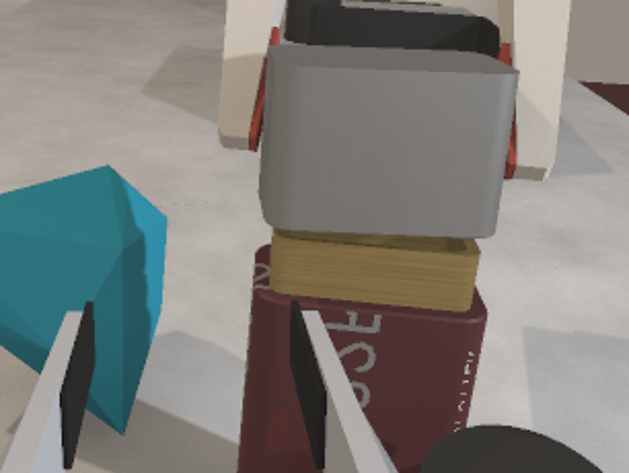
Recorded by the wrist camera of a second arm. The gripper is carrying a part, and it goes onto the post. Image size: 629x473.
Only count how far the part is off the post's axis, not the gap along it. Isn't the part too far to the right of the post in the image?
No

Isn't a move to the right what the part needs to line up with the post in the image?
Yes

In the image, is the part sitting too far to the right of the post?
No

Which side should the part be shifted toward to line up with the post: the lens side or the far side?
the far side

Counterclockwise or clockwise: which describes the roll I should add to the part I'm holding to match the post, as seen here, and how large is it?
Clockwise, 5°.

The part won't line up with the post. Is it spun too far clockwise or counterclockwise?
It's spun 5° too far counterclockwise.

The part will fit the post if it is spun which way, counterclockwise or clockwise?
clockwise

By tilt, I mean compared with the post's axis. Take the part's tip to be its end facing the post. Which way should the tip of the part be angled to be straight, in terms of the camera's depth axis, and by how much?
Away from the camera, 3°

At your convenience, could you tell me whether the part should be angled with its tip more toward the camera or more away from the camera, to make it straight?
Away

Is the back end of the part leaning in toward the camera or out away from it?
away

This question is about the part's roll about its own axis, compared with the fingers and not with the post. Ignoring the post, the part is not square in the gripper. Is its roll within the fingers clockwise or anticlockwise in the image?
Anticlockwise
